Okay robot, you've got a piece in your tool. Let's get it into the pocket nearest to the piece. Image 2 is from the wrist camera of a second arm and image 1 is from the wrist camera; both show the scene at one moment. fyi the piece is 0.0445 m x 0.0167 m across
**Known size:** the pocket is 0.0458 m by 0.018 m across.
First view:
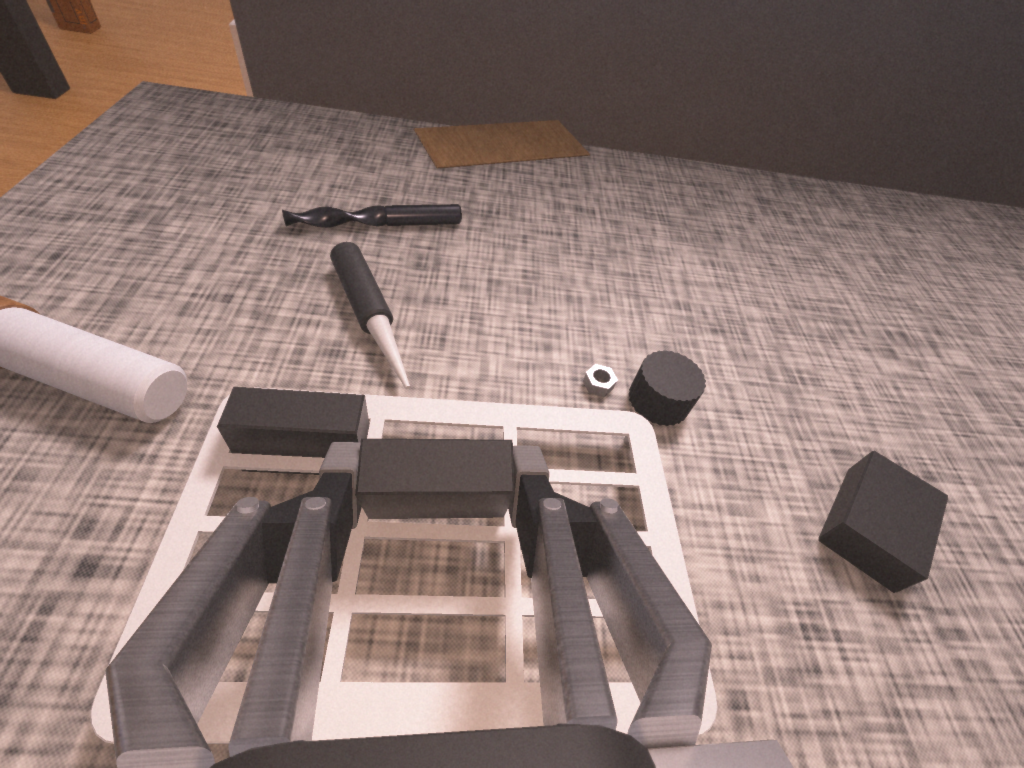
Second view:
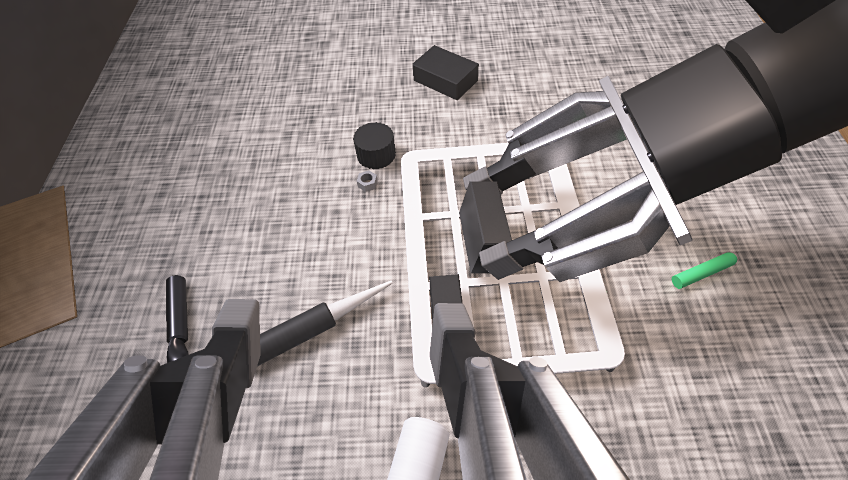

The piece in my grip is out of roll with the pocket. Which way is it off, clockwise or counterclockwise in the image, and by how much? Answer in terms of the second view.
Counterclockwise, by 3°.

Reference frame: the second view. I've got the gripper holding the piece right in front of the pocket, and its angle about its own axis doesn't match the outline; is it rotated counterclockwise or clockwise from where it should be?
It's rotated 3° counterclockwise from where it should be.

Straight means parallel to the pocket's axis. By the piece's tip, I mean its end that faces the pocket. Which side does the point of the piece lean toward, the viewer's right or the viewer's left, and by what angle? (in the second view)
The viewer's left, 11°

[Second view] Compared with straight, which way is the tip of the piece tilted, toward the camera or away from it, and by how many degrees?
Toward the camera, 2°
